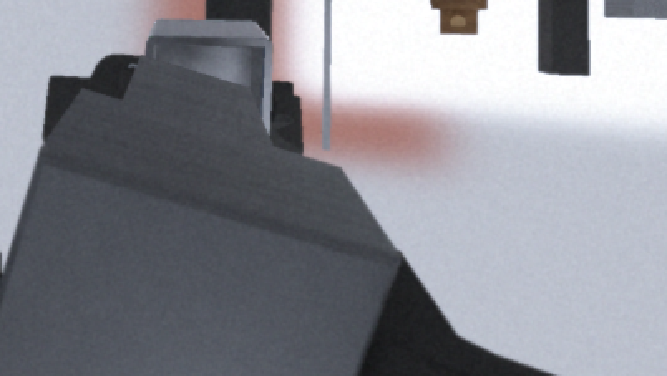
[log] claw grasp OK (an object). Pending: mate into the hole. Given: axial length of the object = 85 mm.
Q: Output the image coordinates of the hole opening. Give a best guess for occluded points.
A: (208, 99)
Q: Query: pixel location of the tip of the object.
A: (178, 123)
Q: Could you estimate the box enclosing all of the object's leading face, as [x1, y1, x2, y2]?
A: [108, 54, 249, 190]
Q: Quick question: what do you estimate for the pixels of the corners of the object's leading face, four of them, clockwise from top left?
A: (141, 54), (249, 87), (214, 190), (108, 159)
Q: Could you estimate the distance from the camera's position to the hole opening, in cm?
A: 17.8 cm
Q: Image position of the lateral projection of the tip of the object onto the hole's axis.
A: (212, 130)
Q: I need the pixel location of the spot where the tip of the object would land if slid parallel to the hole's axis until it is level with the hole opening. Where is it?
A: (179, 93)
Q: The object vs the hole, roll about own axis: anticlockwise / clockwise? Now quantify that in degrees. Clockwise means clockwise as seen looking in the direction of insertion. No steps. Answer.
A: clockwise, 16 degrees
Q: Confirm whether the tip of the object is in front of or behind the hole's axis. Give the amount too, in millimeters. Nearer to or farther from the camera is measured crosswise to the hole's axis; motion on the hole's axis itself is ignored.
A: in front, 2 mm
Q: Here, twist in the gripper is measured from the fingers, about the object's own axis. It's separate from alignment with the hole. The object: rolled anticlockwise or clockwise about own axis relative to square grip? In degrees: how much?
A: clockwise, 16 degrees
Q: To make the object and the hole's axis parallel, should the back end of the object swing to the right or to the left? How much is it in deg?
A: 0 degrees
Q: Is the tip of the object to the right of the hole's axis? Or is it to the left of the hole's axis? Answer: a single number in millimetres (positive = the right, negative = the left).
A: -8
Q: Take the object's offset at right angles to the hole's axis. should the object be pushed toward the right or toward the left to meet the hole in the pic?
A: toward the right
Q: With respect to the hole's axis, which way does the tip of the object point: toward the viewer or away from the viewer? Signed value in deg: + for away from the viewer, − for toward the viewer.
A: 0
